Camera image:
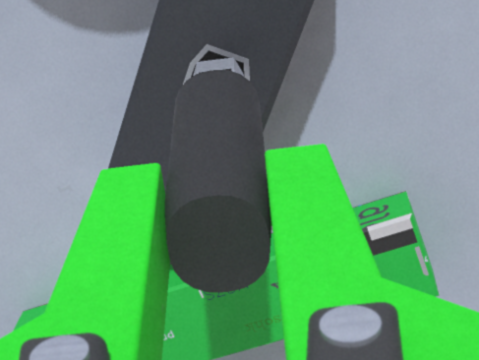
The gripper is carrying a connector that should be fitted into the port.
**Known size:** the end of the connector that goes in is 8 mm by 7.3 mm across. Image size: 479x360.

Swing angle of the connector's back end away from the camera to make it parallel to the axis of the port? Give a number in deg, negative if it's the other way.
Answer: -1
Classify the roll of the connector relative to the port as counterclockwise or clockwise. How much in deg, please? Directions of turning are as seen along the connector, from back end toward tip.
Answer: Counterclockwise, 26°
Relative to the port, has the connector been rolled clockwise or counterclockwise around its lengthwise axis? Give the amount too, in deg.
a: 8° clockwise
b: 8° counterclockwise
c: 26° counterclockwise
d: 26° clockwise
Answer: c
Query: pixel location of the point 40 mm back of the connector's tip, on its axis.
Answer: [218, 208]
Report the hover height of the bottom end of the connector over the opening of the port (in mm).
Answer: 7.7 mm
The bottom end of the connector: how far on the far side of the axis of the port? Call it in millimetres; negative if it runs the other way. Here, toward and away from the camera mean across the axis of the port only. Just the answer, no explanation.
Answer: -2.1
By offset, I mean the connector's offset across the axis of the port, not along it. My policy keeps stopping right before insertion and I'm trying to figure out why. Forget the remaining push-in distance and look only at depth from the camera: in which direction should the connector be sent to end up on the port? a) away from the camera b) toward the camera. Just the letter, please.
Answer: a
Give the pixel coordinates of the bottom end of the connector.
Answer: [218, 82]
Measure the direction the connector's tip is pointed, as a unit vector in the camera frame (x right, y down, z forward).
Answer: [0.00, -0.51, 0.86]
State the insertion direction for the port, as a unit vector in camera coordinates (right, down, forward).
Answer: [0.08, -0.47, 0.88]
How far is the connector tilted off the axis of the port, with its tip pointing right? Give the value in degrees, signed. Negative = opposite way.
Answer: -5
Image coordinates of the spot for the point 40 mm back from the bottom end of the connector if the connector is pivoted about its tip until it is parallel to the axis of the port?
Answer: [189, 193]
